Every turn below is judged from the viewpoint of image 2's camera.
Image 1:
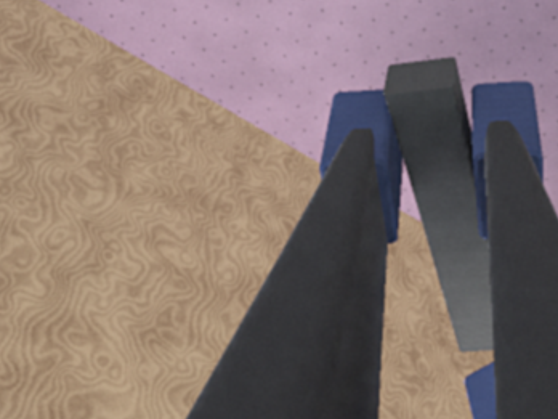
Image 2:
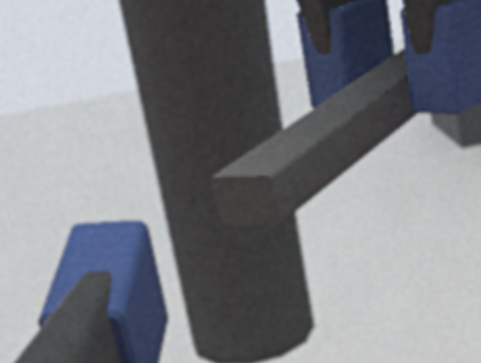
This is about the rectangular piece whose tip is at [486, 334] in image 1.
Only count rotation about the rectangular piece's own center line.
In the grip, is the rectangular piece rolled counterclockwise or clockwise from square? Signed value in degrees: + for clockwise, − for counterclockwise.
-3
